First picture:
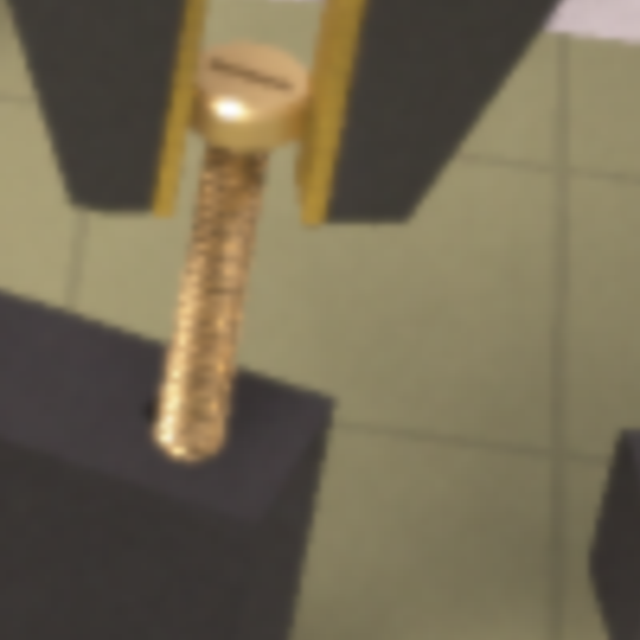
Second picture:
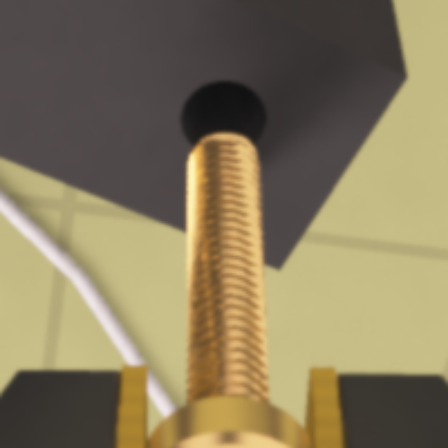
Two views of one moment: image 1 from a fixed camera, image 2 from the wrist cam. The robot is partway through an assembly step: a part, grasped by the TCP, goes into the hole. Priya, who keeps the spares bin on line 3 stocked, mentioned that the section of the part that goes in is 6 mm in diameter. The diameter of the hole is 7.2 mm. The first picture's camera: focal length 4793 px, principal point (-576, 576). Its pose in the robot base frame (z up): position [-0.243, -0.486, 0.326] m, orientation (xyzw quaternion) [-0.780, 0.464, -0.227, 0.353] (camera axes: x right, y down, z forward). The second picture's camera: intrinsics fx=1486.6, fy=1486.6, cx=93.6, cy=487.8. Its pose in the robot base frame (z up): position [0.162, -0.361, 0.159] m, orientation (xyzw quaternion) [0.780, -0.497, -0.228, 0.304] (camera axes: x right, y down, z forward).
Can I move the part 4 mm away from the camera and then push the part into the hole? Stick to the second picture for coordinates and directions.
No. That move goes the wrong way. Shift the part 4 mm towards the camera. Then slide it straight in.
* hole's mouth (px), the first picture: (182, 415)
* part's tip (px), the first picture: (188, 440)
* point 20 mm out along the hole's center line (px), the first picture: (211, 243)
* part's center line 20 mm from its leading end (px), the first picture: (217, 267)
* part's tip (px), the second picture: (224, 161)
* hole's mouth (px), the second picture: (223, 119)
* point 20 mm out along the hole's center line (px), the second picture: (225, 261)
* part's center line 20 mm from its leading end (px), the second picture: (226, 305)
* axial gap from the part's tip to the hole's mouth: 0 mm
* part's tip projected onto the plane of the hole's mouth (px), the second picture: (224, 160)
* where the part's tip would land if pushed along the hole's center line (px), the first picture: (188, 441)
